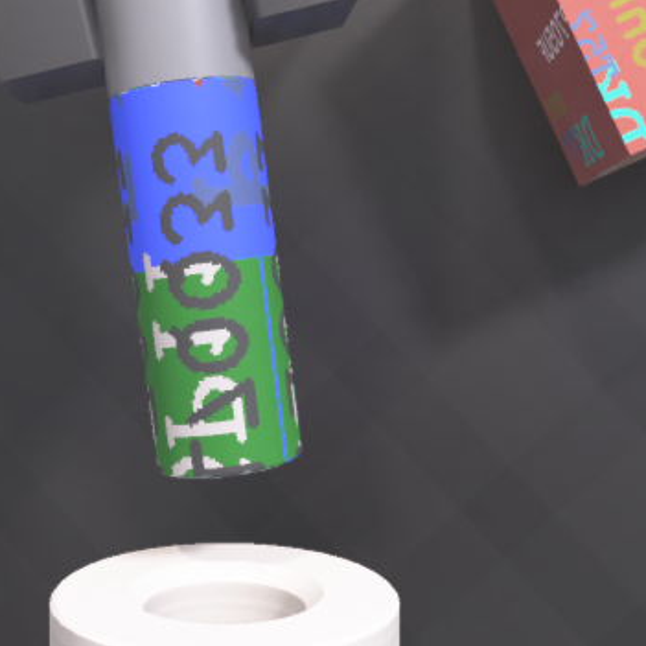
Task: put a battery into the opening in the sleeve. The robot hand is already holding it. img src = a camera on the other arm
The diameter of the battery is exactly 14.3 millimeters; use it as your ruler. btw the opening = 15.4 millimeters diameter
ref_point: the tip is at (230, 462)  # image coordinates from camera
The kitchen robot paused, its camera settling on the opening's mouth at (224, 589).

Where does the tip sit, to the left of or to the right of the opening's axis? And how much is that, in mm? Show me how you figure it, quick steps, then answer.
Tip at (230, 462), opening at (224, 589)
Gap along the axis ≈ 10.9 mm
Pushed straight in, it lands at (230, 571)
Its miss has a component of 5.7 px to the right
Scale that way ≈ 10.33 px/mm
Offset = 5.7 / 10.33 = 0.6 mm
Answer: Right, 0.6 mm

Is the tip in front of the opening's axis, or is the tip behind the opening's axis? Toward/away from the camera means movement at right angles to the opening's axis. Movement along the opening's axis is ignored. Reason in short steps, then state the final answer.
Tip at (230, 462), opening at (224, 589)
Gap along the axis ≈ 10.9 mm
Pushed straight in, it lands at (230, 571)
Its miss has a component of 18.6 px away from the viewer
Scale that way ≈ 3.2 px/mm
Offset = 18.6 / 3.2 = 5.8 mm
Answer: Behind

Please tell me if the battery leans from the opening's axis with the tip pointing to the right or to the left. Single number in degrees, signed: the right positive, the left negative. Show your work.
Tip at (230, 462)
30 mm back along its center line: (190, 159)
If it were straight, that would be at (230, 156)
The difference has a component of 39.8 px to the left
At about 10.3 px/mm, that's 39.8 / 10.3 = 3.9 mm
Its rear end leans asin(3.9 / 30) = 7° that way, so its tip points to the right
Answer: +7

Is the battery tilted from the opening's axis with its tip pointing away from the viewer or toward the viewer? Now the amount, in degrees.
0 deg
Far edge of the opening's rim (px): (224, 565)
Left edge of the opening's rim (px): (142, 589)
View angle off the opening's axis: 72 deg
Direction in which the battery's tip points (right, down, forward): [0.13, 0.99, 0.06]
